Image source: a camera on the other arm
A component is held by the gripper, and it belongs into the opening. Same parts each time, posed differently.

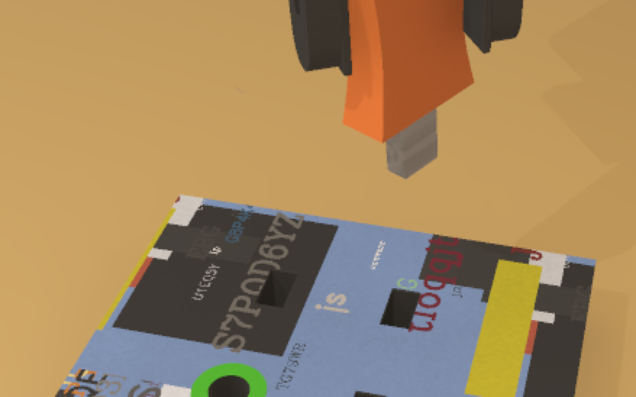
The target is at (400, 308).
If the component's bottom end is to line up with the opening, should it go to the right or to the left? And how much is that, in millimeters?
1.7 mm left
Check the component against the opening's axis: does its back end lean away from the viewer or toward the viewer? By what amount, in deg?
1° away
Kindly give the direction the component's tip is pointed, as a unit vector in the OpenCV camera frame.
[0.02, 0.72, 0.69]

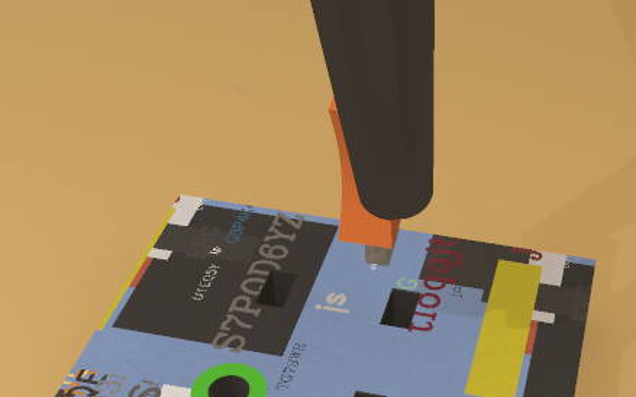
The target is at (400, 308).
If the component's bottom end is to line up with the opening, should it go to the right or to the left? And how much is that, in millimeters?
2.8 mm right
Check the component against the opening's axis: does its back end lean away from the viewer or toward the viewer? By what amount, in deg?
5° toward
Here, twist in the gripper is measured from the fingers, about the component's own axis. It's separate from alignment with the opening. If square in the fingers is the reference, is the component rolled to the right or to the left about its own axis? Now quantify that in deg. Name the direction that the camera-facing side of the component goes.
16° left
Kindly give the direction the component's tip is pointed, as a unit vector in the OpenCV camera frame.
[-0.02, 0.65, 0.76]

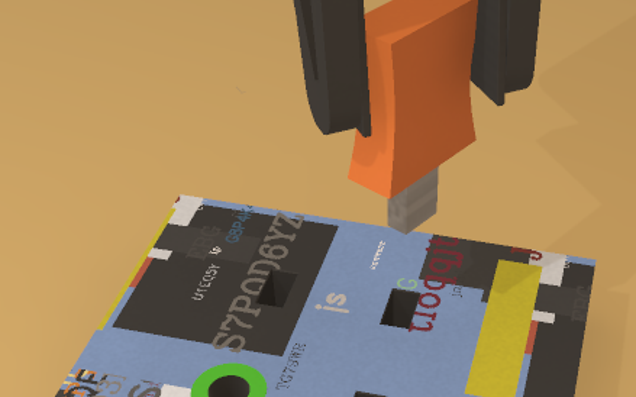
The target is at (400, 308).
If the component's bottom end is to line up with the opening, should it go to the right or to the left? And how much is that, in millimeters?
1.7 mm left
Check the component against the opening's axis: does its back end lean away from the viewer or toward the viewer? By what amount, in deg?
3° away
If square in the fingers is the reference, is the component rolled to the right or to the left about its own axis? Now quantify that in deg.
28° right
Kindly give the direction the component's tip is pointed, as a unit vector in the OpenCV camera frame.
[-0.04, 0.75, 0.66]

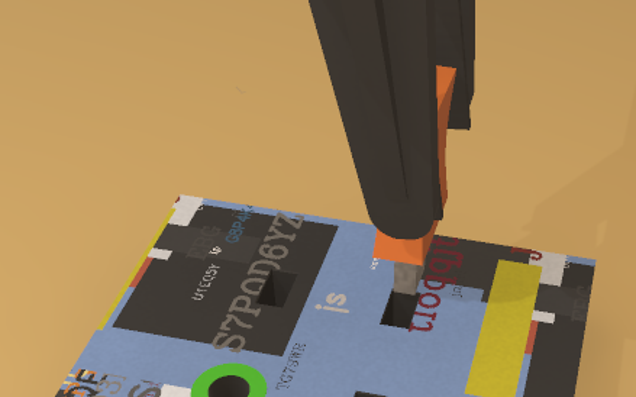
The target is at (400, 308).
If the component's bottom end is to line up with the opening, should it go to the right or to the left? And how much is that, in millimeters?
1.3 mm left
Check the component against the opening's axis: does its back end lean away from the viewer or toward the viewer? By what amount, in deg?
6° away
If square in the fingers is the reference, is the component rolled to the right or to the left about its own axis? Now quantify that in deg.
0°
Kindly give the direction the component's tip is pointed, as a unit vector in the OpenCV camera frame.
[-0.05, 0.78, 0.63]

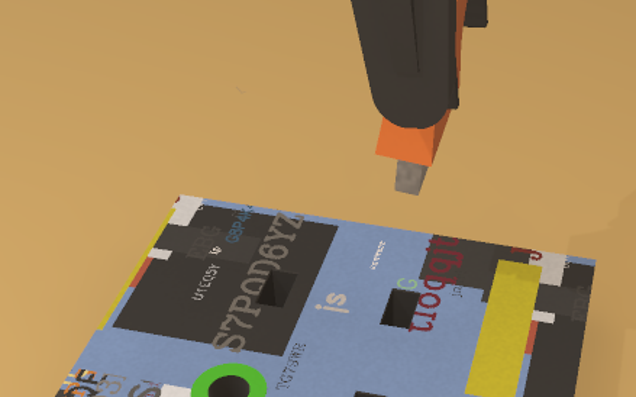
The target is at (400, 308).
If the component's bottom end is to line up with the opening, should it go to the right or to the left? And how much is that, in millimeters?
1.5 mm left
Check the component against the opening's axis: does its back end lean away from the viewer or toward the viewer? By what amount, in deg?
2° toward
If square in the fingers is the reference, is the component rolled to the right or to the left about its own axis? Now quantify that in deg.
0°
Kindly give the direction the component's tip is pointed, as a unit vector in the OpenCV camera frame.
[-0.11, 0.68, 0.72]

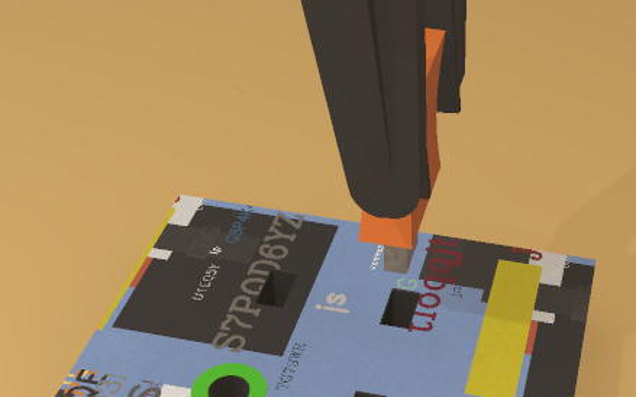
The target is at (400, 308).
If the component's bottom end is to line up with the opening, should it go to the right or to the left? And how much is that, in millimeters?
0.0 mm
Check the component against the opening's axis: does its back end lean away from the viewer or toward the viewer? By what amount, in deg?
0°
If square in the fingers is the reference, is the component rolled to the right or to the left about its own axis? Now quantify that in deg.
0°
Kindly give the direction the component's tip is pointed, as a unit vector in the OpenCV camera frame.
[-0.03, 0.71, 0.70]

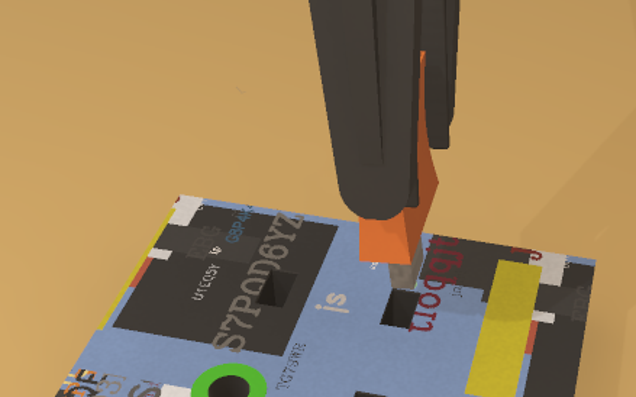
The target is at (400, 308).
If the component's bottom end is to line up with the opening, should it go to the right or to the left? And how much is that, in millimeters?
1.1 mm left
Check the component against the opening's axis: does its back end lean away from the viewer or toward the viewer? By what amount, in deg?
1° away
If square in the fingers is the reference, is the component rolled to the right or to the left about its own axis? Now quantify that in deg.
2° left
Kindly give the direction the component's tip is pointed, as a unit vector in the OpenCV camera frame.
[0.08, 0.72, 0.69]

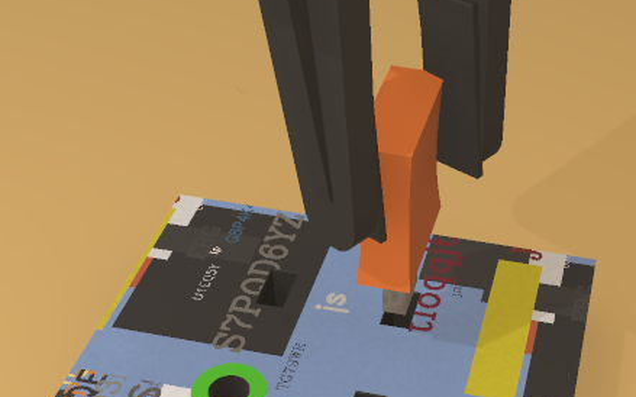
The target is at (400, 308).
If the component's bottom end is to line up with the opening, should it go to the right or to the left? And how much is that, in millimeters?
0.1 mm right
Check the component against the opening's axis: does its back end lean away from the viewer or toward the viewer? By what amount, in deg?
0°
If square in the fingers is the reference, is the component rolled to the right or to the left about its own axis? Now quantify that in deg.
30° right
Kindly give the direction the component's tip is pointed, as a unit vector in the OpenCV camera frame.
[-0.03, 0.71, 0.70]
